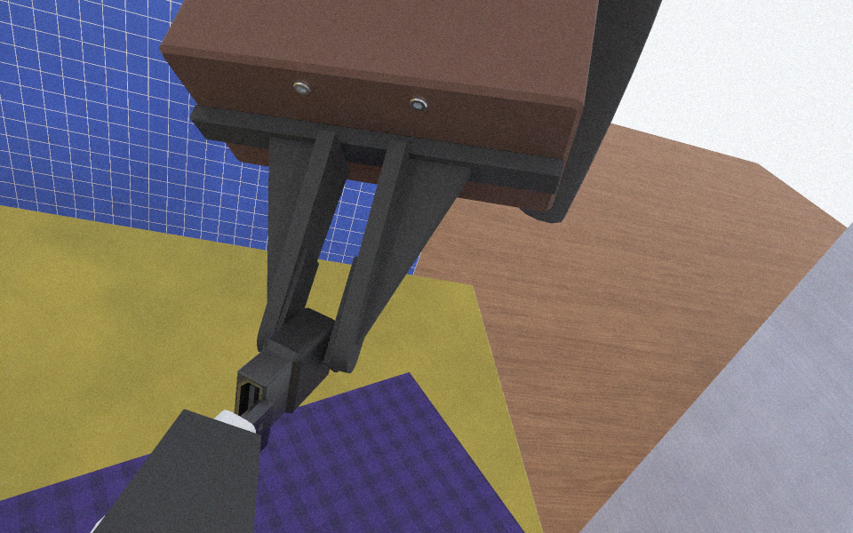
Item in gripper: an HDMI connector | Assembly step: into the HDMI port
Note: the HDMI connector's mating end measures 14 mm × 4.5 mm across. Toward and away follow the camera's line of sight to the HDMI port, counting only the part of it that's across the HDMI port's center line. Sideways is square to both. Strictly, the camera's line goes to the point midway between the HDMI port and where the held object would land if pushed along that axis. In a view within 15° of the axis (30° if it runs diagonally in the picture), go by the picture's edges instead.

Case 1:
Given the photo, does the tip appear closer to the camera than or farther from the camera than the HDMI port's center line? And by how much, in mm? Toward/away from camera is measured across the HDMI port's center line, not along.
Closer, 1 mm
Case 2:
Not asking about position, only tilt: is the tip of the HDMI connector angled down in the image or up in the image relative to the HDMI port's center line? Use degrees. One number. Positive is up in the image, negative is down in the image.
0.0
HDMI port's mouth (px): (248, 406)
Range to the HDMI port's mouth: 13.3 cm
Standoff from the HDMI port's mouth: 0 mm
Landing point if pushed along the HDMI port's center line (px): (263, 419)
